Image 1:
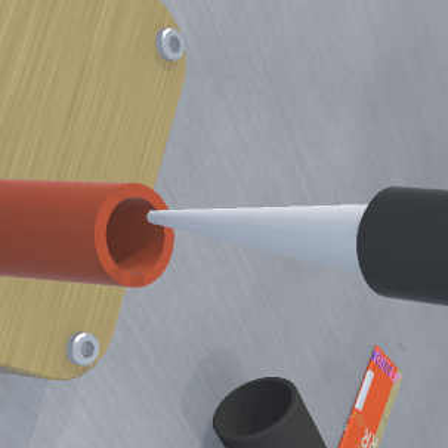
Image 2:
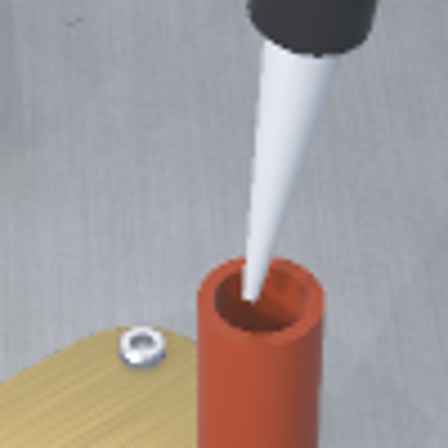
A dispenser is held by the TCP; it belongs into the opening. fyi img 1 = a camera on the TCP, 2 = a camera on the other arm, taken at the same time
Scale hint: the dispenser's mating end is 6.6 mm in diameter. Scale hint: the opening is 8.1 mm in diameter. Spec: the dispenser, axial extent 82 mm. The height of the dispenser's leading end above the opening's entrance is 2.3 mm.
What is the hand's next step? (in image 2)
Swing the dispenser's back end 8° to the left, pivoting on its tip. Move the dispenser 0.9 mm to the right and 1.8 mm further from the camera. Then slide it straight in.
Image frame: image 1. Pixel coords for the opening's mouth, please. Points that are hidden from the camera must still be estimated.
(136, 235)
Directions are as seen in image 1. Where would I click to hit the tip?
(152, 216)
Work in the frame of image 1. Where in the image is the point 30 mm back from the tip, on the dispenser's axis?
(378, 240)
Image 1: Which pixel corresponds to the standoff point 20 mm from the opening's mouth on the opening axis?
(293, 244)
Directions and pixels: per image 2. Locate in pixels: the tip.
(250, 295)
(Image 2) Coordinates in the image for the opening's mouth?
(261, 299)
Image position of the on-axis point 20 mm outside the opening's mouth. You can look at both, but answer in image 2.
(264, 123)
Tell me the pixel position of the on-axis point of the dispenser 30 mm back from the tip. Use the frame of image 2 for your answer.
(306, 30)
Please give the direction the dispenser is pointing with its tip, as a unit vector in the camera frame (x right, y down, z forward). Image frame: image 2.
[-0.22, 0.66, 0.72]
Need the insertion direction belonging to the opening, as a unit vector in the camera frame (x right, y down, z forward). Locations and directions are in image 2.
[-0.09, 0.69, 0.72]
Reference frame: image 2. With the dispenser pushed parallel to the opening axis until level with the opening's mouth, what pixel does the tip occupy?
(250, 314)
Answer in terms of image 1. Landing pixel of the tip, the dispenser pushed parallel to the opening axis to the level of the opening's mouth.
(135, 216)
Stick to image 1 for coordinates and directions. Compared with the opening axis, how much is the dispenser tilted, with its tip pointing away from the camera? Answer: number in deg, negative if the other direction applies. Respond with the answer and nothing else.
7
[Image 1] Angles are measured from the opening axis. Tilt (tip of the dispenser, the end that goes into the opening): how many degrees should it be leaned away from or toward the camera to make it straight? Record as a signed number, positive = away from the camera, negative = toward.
-7°
